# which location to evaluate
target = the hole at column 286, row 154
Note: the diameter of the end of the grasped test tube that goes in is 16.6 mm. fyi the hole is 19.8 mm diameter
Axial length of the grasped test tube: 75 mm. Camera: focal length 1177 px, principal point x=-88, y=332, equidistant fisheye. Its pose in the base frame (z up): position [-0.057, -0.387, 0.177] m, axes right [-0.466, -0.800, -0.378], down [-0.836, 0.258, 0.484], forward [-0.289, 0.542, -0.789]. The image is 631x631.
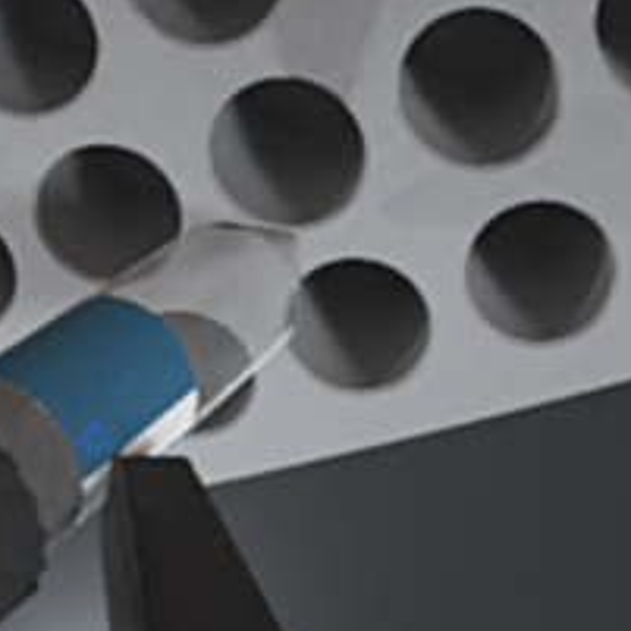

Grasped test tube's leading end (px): x=288, y=247
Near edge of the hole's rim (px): x=304, y=80
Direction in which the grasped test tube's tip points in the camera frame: [0.67, -0.39, 0.63]
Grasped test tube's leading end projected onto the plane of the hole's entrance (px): x=293, y=223
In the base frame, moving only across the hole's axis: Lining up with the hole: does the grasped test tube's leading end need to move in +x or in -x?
+x
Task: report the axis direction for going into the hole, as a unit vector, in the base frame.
[0.00, 0.00, -1.00]
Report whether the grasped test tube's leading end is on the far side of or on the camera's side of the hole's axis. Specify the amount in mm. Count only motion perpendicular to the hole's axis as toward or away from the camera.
Far side, 9 mm
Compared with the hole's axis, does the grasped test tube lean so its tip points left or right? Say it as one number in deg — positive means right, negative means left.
20
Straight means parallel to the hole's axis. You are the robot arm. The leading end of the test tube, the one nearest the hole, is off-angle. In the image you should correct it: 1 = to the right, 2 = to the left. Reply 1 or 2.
2
